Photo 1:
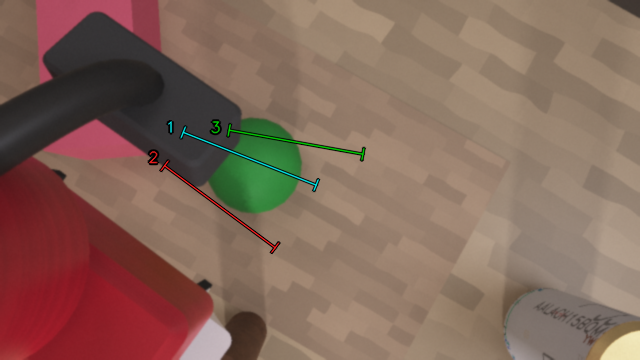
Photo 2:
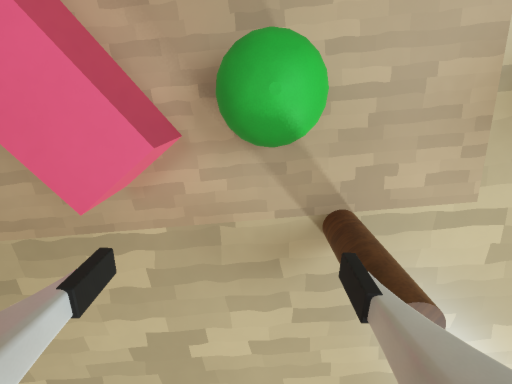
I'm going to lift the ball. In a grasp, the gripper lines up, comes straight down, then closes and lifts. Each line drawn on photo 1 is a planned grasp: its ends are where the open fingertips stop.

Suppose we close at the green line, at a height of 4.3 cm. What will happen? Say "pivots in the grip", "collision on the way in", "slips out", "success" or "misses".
collision on the way in
